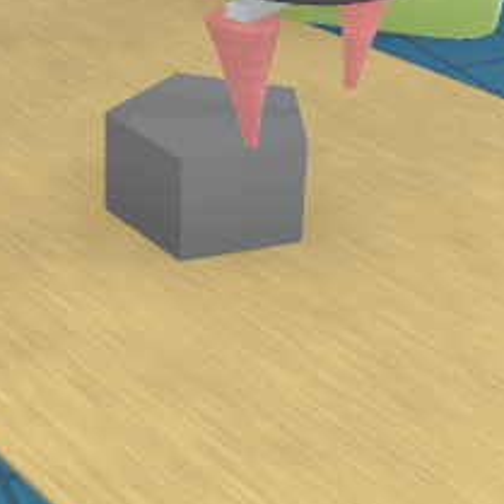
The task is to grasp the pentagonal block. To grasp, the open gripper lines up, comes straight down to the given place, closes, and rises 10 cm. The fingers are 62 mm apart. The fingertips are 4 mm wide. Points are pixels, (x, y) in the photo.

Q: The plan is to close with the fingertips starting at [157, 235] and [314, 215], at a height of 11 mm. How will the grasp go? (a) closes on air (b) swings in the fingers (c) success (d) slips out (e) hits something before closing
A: c
